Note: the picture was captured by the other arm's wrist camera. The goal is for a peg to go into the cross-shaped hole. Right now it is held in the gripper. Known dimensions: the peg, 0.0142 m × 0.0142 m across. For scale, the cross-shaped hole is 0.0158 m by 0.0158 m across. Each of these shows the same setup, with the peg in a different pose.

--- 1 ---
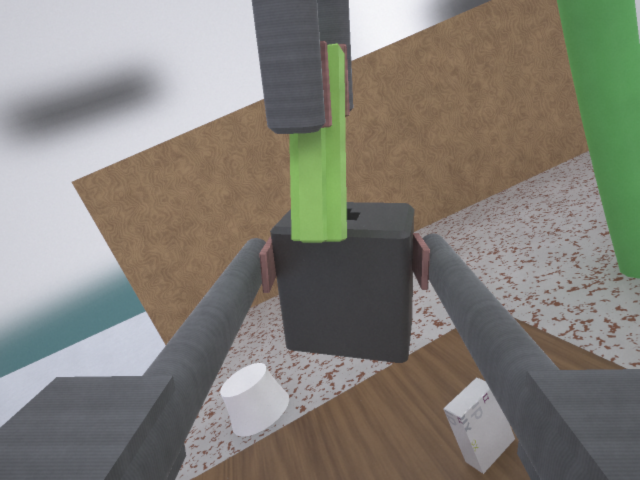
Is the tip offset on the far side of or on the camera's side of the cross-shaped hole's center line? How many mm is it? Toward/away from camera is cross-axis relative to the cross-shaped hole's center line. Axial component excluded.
Camera's side, 33 mm

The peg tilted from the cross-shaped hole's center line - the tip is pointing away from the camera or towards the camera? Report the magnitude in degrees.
Towards, 19.7°
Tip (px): [319, 240]
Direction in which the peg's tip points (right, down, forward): [0.02, 1.00, 0.06]

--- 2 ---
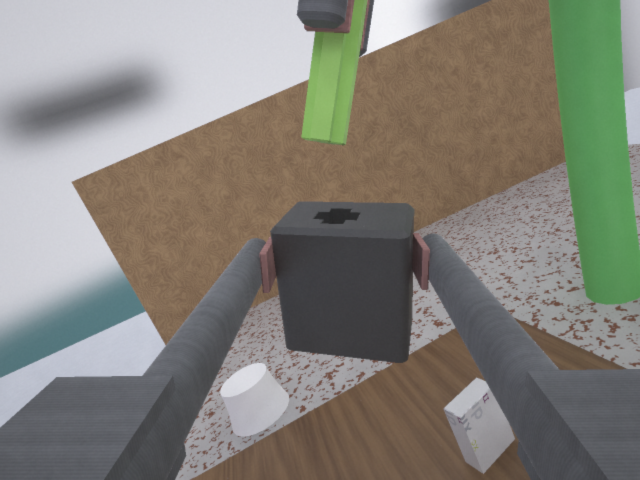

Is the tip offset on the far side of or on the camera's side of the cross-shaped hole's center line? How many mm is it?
Far side, 1 mm

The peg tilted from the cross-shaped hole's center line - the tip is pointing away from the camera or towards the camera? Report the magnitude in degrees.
Towards, 12.5°
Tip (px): [323, 142]
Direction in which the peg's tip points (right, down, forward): [-0.14, 0.97, 0.18]

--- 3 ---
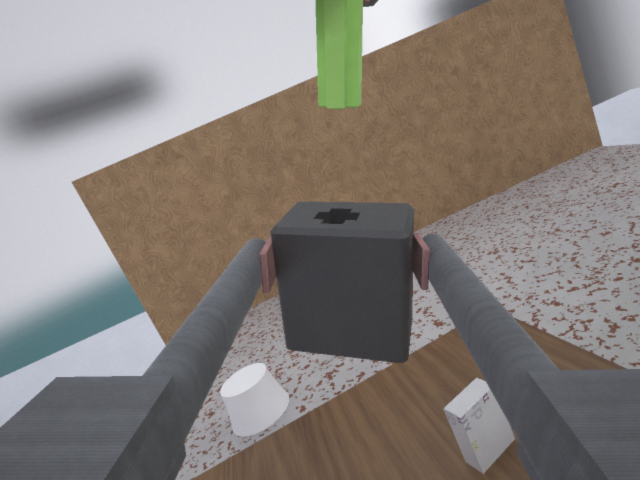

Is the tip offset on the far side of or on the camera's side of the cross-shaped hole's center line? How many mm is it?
Far side, 13 mm

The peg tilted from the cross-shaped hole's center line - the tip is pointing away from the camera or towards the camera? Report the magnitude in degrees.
Away, 3.3°
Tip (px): [340, 106]
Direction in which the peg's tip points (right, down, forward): [0.02, 0.90, 0.44]

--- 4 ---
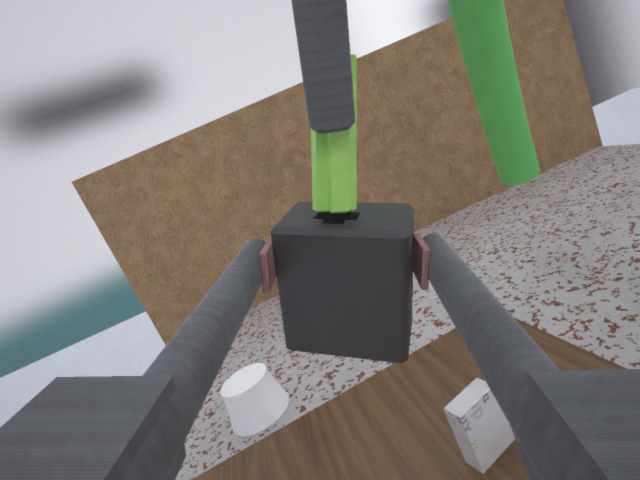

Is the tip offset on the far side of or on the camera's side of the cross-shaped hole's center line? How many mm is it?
Camera's side, 3 mm

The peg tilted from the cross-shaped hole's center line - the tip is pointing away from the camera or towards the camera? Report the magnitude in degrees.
Towards, 13.5°
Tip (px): [334, 210]
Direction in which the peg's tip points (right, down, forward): [0.01, 0.99, 0.17]

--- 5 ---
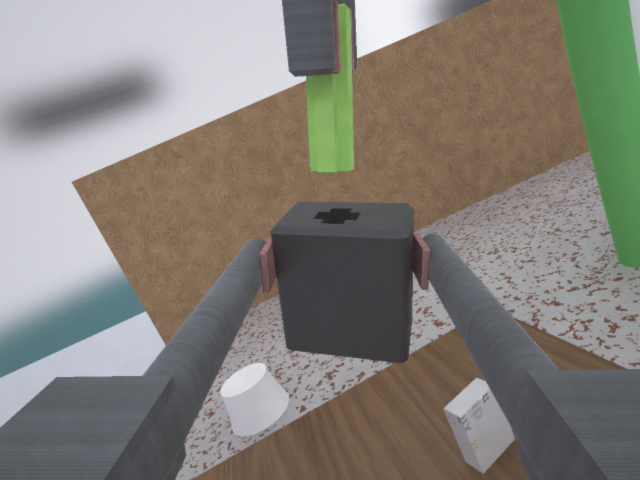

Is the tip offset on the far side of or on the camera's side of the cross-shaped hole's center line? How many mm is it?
Far side, 2 mm

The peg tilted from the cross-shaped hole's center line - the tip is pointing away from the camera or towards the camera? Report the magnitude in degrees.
Towards, 9.1°
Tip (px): [332, 171]
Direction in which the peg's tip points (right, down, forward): [0.04, 0.97, 0.24]

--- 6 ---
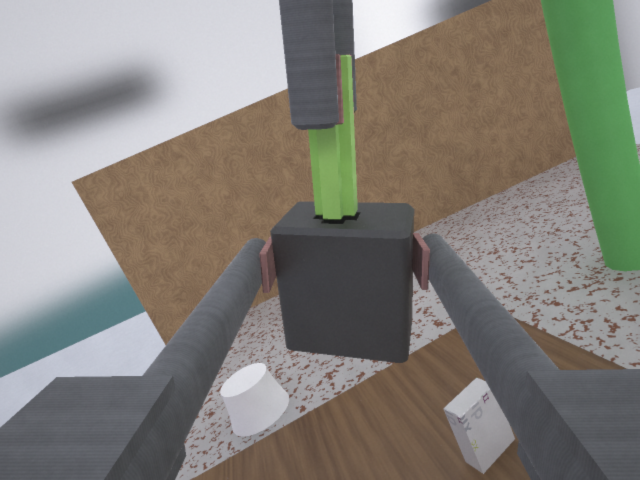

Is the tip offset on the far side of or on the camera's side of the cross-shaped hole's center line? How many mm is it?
0 mm

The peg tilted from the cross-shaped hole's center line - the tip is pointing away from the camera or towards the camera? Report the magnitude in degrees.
0.0°
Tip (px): [336, 213]
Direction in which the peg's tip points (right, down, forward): [0.07, 0.92, 0.39]

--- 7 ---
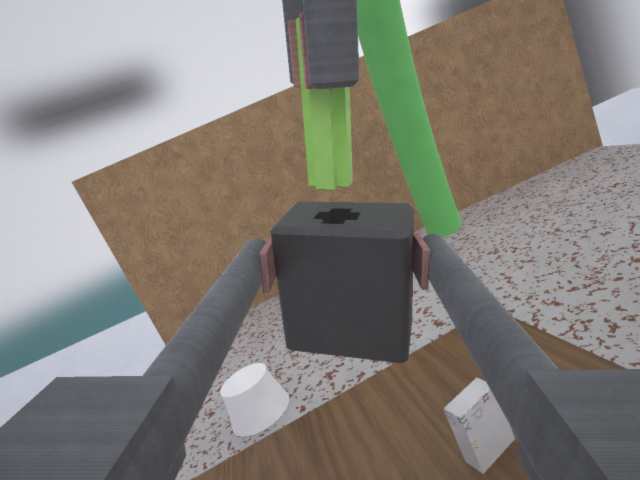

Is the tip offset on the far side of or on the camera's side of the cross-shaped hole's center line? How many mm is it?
Camera's side, 1 mm

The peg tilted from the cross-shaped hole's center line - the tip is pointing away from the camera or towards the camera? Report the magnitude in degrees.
Towards, 0.8°
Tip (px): [330, 184]
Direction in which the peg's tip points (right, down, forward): [0.06, 0.92, 0.38]

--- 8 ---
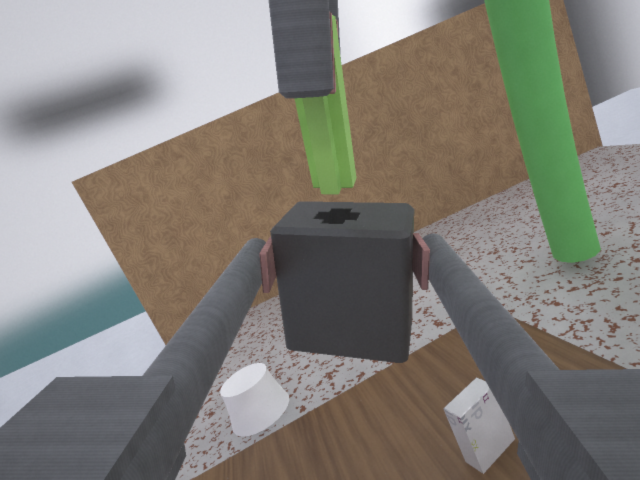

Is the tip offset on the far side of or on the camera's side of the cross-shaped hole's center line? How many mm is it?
0 mm

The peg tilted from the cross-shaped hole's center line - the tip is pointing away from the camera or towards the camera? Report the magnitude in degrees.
Away, 14.1°
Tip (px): [335, 184]
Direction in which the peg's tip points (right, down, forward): [0.16, 0.79, 0.60]
